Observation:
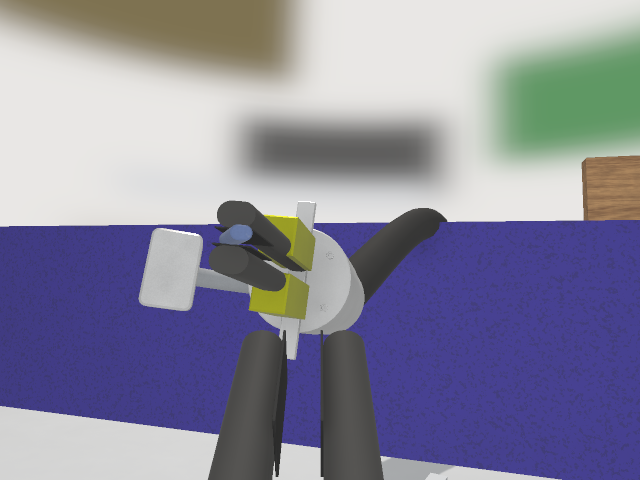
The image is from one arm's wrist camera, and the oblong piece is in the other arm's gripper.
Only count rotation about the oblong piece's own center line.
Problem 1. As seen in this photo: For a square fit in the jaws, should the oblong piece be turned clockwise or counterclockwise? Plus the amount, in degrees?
6° clockwise

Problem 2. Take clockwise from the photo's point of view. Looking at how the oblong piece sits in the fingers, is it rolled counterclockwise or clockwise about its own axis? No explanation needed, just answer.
Counterclockwise
